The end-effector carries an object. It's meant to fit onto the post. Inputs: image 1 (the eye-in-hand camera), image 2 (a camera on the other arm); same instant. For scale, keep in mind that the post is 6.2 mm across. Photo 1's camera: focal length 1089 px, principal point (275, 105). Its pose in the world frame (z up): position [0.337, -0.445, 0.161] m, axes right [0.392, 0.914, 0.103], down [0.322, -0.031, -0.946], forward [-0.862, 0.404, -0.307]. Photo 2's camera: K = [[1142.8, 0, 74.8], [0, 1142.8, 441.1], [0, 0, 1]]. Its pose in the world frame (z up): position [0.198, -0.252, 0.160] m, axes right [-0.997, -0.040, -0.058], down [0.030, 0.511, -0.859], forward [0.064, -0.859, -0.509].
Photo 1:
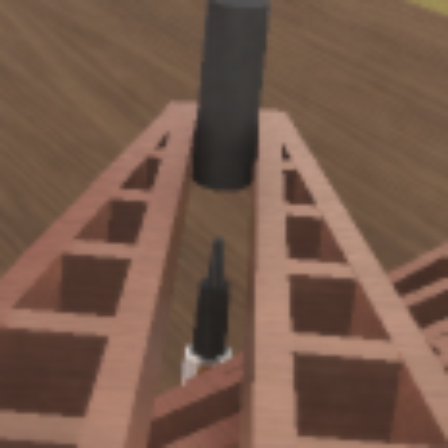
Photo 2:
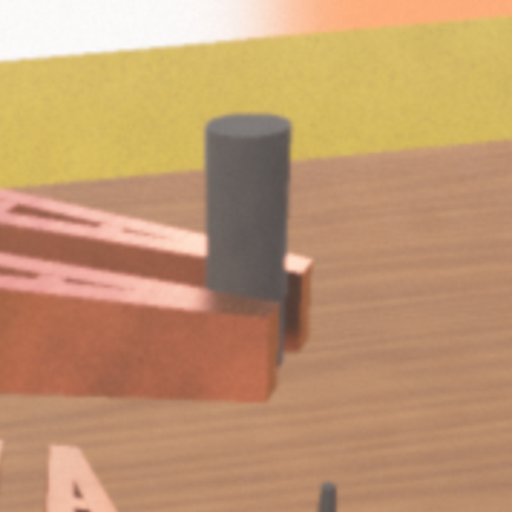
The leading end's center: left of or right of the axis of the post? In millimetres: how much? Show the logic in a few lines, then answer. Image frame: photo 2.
Leading end at (243, 361), post at (328, 485)
Gap along the axis ≈ 15.8 mm
Pushed straight on, it lands at (241, 467)
Its miss has a component of 87.4 px left
Scale that way ≈ 7.78 px/mm
Offset = 87.4 / 7.78 = 11.2 mm
Final answer: Left, 11.2 mm

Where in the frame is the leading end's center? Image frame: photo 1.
(222, 180)

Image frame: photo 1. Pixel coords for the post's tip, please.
(219, 239)

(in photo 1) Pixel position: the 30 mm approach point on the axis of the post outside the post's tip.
(234, 76)

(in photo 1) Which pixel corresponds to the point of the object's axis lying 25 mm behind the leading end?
(236, 30)

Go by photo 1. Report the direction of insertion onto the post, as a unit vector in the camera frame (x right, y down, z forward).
[-0.10, 0.95, 0.31]

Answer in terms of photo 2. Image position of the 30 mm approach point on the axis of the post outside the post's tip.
(342, 267)

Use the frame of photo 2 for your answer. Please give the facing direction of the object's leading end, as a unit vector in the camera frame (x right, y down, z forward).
[0.06, 0.86, 0.51]

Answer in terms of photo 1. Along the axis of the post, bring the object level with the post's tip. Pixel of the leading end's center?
(213, 268)

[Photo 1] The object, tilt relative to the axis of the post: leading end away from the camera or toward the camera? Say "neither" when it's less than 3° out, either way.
neither
